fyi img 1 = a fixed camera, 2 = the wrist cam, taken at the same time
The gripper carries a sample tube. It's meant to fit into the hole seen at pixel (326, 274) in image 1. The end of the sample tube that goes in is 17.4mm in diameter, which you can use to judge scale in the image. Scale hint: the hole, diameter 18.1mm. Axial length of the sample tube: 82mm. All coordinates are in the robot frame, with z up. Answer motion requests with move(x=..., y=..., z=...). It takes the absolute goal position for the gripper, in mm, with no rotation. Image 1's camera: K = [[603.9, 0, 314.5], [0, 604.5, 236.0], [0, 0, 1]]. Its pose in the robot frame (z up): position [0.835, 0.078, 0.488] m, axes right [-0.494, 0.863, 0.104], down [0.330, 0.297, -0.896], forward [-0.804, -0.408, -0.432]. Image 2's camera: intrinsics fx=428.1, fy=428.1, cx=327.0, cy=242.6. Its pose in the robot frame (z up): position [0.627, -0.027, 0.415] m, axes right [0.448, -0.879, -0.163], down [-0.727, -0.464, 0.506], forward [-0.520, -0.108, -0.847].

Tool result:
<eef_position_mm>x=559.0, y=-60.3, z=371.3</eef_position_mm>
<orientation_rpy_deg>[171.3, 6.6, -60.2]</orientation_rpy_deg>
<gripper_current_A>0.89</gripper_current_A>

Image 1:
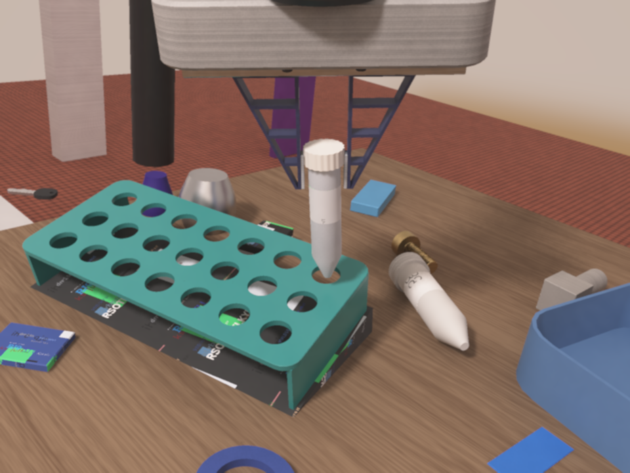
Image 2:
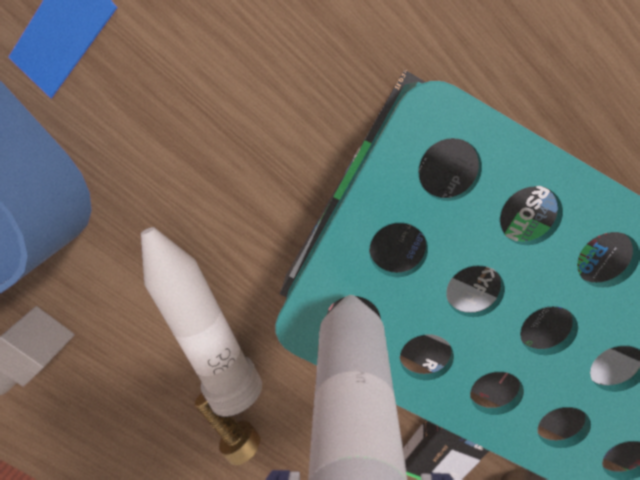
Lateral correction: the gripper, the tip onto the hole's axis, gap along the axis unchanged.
move(x=549.8, y=-66.6, z=373.4)
